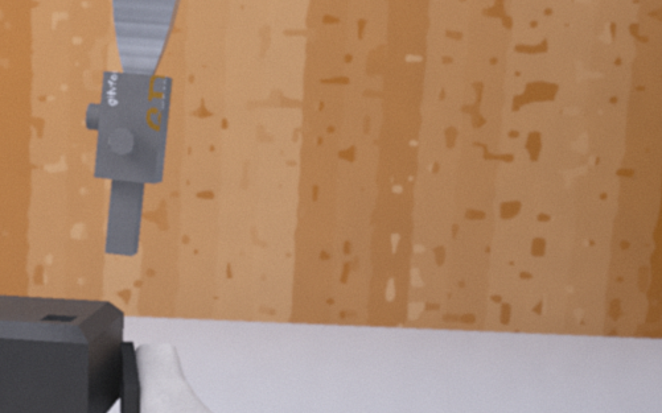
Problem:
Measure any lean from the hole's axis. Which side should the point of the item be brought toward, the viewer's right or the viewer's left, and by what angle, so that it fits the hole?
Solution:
The viewer's right, 4°
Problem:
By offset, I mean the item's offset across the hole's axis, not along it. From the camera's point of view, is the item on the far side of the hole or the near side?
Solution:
The near side
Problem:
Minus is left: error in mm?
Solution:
9.1 mm
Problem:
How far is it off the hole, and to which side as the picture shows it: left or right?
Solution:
9.1 mm to the right
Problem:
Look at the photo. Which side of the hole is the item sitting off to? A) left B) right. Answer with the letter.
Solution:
B
